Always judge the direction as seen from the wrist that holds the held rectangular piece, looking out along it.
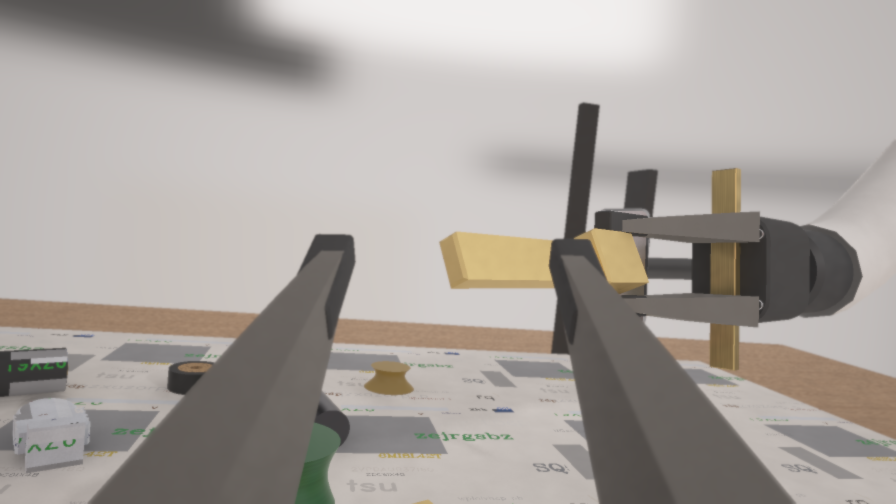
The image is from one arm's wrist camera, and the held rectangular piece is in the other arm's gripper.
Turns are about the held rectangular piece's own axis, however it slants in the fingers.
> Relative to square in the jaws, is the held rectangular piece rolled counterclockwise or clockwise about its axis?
Clockwise
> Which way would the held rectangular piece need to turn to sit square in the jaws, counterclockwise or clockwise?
Counterclockwise
